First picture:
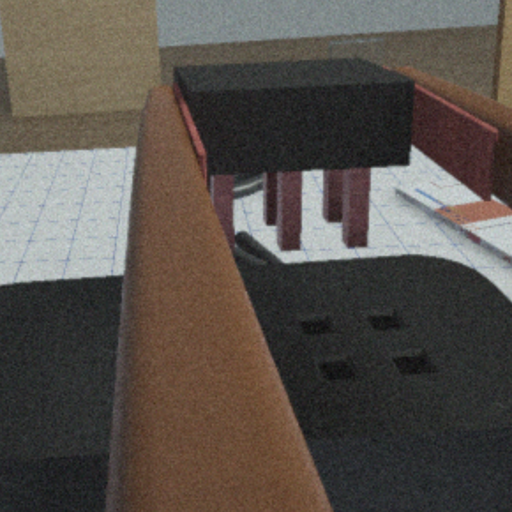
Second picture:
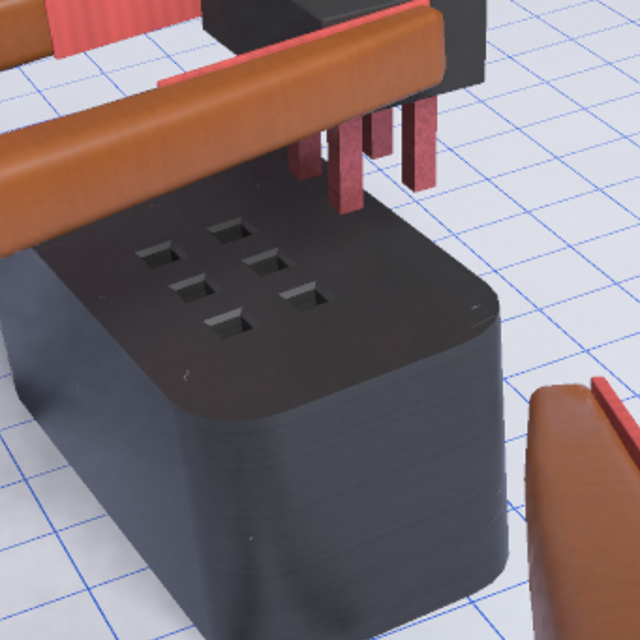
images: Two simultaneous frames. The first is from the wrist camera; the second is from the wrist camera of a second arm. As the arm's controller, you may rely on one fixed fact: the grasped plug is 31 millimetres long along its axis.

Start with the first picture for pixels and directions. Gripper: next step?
Tilt the grasped plug's back end 4° towards the camera, pivoting on its leading end. Move the grasped plug 7.6 mm right and 19.3 mm towards the camera. Then guide it straight in.
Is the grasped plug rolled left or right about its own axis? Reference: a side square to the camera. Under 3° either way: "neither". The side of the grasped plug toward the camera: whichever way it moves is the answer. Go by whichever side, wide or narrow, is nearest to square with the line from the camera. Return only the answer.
Right
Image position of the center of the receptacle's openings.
[324, 344]
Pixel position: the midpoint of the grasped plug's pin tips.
[280, 234]
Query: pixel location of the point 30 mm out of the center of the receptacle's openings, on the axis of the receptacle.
[326, 177]
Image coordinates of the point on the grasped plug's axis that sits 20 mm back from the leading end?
[282, 133]
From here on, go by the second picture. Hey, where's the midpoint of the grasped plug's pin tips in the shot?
[341, 162]
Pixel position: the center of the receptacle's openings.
[232, 274]
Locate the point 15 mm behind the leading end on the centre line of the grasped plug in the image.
[339, 66]
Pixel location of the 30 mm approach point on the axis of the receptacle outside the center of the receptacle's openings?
[206, 83]
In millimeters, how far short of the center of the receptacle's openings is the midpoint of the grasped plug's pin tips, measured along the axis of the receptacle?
10.5 mm
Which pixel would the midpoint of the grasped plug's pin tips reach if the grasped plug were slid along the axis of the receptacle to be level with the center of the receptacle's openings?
[347, 225]
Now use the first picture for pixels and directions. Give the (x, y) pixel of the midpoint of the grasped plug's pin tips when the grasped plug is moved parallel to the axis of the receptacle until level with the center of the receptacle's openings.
[281, 283]
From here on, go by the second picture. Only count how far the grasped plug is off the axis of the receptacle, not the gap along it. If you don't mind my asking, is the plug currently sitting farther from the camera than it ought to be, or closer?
farther
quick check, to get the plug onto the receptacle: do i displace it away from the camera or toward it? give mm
toward the camera, 10.8 mm
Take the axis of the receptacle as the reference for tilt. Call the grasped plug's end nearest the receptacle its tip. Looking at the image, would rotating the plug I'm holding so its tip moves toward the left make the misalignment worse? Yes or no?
Yes
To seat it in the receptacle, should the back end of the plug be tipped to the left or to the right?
left
